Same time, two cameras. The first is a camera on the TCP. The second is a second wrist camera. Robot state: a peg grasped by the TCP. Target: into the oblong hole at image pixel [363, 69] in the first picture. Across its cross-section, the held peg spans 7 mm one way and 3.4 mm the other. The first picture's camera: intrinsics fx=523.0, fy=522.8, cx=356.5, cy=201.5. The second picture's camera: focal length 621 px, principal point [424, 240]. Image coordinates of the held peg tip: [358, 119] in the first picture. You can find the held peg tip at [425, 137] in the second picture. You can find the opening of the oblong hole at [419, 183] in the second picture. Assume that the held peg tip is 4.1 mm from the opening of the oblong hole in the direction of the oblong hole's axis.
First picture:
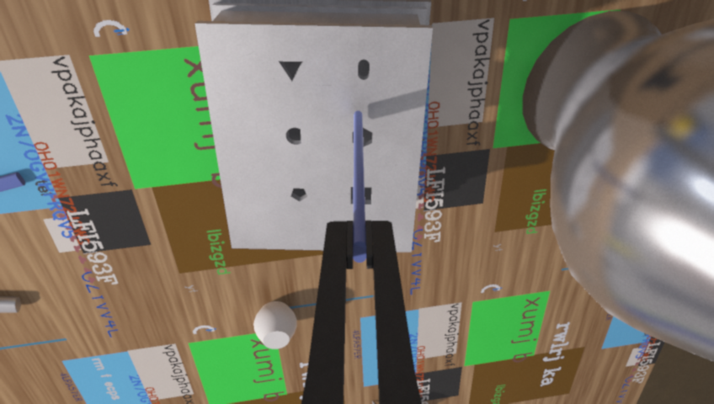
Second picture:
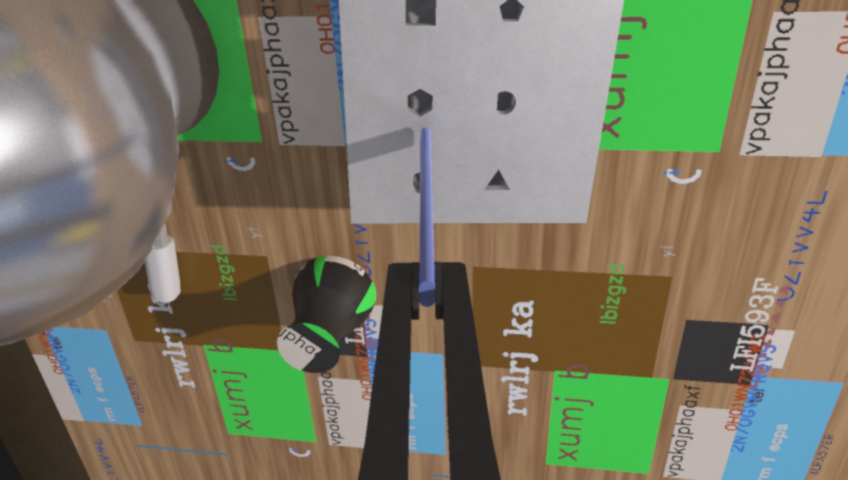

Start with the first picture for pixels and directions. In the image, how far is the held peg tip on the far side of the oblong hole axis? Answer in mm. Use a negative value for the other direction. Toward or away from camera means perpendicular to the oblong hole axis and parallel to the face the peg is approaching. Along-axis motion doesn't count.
+18.5
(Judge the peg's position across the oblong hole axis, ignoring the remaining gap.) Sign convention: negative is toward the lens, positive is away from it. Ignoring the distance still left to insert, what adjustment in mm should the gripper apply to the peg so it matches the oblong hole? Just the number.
-18.5
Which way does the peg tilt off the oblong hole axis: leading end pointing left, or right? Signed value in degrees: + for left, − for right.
+1
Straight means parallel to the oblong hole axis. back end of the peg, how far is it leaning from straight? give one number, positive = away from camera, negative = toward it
-2°
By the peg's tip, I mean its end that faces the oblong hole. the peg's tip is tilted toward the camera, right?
no
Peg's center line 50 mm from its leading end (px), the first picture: [358, 185]
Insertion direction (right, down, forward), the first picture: [0.02, -0.58, 0.82]
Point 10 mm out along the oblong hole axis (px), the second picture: [419, 196]
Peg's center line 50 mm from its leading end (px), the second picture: [426, 216]
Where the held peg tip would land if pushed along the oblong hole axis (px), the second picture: [425, 132]
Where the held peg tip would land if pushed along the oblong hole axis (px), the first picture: [358, 114]
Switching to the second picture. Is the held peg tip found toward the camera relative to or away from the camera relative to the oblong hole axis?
Toward
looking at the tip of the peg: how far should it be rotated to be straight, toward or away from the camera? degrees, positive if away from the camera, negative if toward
+2°
